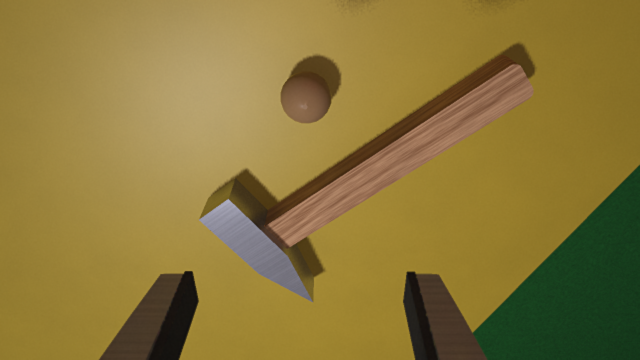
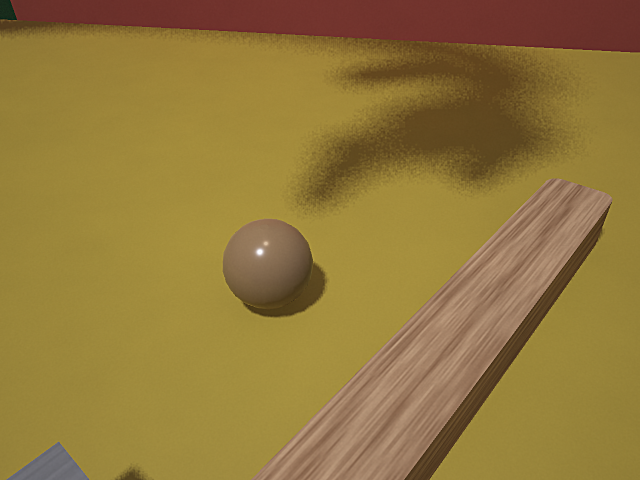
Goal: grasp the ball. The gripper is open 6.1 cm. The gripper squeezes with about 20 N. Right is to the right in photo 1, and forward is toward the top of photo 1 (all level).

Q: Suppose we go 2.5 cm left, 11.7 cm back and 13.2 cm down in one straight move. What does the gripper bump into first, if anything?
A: Nothing
